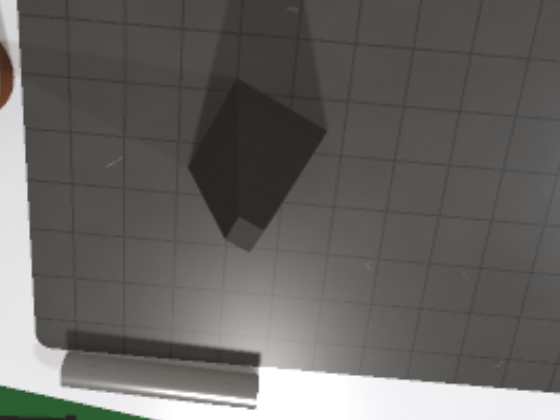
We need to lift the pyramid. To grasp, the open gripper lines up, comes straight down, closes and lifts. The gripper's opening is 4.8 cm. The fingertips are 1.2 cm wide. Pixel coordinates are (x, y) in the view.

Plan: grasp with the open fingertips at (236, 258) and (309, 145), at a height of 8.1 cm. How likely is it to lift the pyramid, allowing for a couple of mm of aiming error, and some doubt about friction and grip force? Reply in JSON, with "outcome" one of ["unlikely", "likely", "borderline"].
{"outcome": "likely"}
